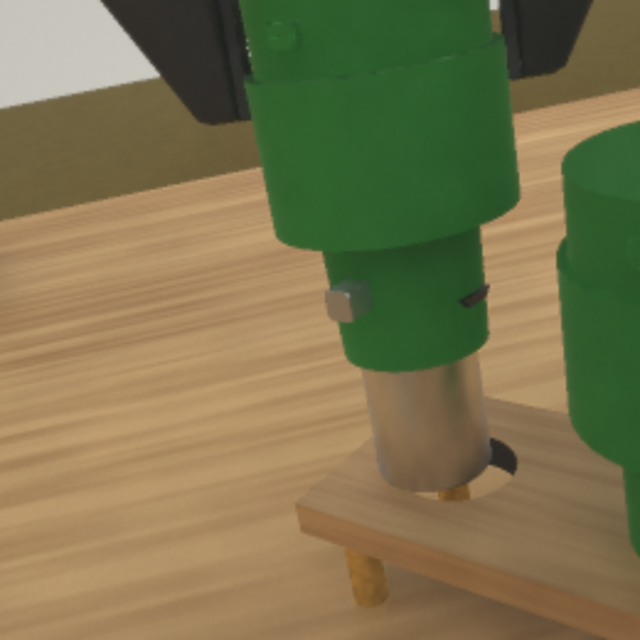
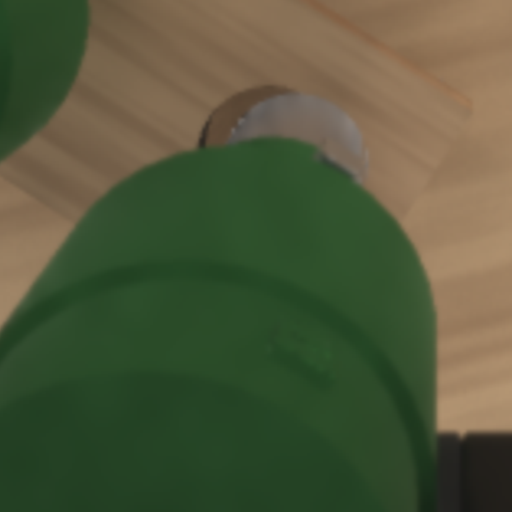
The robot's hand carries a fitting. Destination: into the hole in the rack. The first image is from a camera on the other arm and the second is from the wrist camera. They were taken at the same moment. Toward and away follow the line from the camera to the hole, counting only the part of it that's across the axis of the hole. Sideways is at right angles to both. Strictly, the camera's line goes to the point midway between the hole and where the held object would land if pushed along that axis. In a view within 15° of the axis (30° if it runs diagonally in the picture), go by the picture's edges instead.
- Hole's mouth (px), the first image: (458, 466)
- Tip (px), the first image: (435, 464)
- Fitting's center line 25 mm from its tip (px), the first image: (409, 294)
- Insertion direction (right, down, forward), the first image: [0.16, 0.88, 0.44]
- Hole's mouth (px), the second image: (269, 158)
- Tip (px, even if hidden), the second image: (297, 160)
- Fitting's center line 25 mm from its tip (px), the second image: (261, 269)
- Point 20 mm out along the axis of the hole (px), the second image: (235, 223)
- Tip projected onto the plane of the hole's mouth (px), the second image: (297, 158)
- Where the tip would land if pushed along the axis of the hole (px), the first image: (435, 468)
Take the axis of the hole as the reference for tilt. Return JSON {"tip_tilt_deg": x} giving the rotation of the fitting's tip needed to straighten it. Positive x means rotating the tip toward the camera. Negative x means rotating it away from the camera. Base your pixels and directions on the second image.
{"tip_tilt_deg": -4}
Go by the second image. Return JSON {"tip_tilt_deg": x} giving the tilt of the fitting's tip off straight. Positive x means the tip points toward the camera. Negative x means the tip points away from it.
{"tip_tilt_deg": 4}
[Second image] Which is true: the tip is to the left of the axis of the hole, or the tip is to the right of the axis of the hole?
Right
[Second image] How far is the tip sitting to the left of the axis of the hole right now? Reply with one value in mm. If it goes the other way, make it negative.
-2.9
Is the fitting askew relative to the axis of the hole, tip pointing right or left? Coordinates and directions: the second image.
Left
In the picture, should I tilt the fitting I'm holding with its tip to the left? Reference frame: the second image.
No
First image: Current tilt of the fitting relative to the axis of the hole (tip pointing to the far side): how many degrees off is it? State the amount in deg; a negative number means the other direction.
-5
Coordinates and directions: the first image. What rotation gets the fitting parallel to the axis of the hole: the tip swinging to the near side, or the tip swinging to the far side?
Far side
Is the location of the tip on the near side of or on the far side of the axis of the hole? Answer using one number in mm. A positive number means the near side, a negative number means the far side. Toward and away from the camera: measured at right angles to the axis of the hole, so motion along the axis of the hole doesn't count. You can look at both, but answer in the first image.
-0.3
